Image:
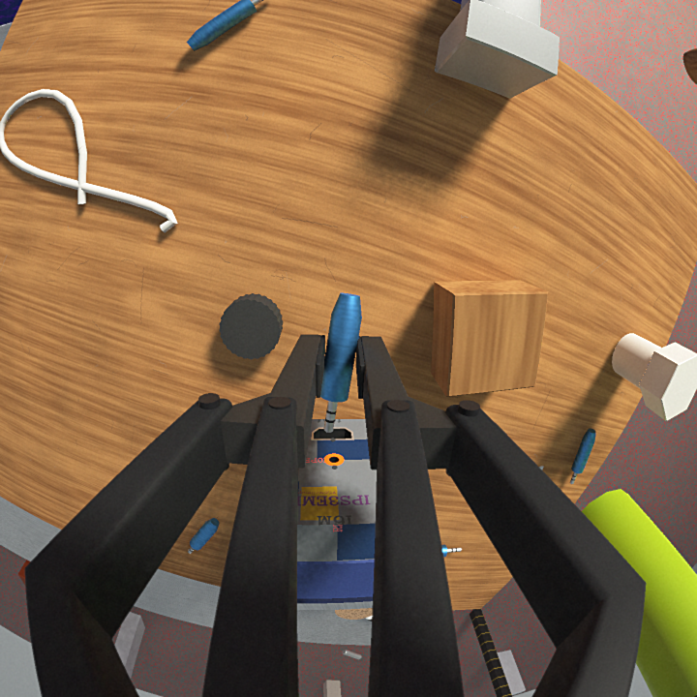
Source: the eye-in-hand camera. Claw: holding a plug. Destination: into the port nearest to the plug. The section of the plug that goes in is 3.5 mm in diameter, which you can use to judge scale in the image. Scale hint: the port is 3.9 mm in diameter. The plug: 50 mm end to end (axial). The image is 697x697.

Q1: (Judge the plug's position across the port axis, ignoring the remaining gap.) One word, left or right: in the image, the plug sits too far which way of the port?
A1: left
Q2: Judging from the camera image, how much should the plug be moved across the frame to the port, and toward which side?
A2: 2 mm toward the right
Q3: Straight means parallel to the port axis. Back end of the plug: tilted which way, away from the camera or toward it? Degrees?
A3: Away from the camera, 6.2°
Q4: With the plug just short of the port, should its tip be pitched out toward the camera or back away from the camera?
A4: Back away from the camera
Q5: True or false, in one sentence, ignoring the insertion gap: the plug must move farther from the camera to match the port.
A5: False, it must not move farther from the camera.
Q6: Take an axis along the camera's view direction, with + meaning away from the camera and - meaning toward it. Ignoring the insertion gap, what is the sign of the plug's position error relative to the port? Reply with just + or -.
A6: +
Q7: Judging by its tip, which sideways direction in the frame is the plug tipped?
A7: Left
